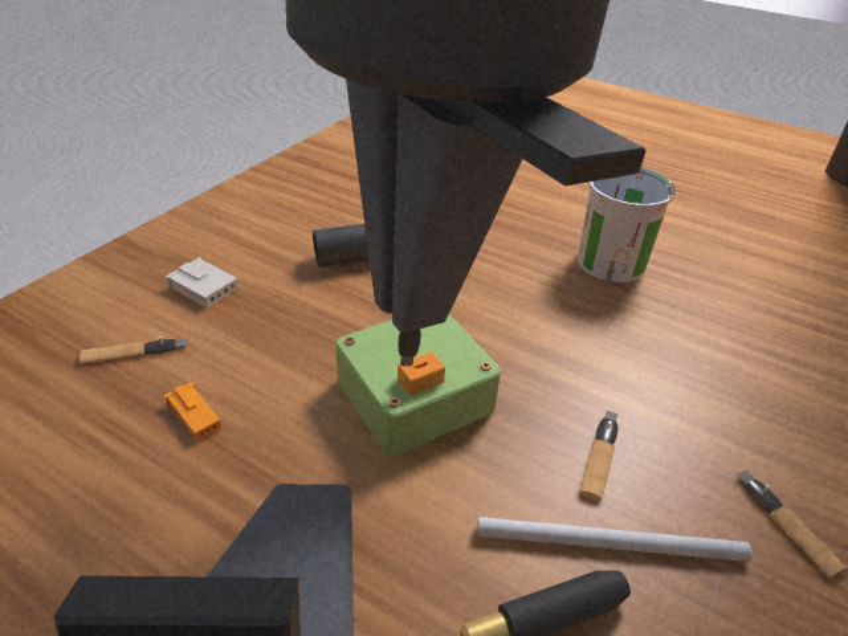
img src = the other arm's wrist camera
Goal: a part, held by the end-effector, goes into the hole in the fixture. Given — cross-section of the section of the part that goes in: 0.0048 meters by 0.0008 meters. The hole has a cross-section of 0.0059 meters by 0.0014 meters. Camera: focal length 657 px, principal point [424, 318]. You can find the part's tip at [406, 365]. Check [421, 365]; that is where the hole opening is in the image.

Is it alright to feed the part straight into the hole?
No. Swing the part's upper end 4° left and 3° to the near side, pivoting on its lower end. Twist it 27° counterclockwise, as seen from its upper end. Shift the part 6 mm right and 3 mm to the far side. Then slide it straight in.
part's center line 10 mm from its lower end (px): [408, 344]
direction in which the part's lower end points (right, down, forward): [-0.11, 0.80, 0.58]
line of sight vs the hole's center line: 46°
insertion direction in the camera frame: [-0.03, 0.77, 0.63]
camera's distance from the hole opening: 24.5 cm
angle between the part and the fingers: 0°
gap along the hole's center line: 3 mm
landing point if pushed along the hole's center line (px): [406, 371]
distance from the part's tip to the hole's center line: 7 mm
